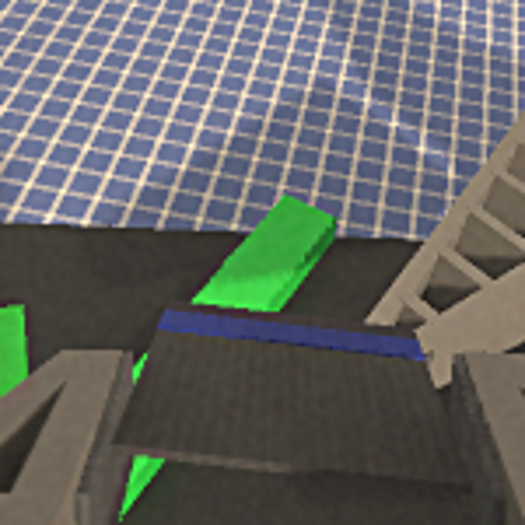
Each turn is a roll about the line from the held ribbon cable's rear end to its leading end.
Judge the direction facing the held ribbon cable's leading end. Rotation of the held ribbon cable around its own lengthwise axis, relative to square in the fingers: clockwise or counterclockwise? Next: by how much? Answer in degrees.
6.6° counterclockwise
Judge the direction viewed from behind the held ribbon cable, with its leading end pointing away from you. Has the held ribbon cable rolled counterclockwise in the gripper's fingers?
no
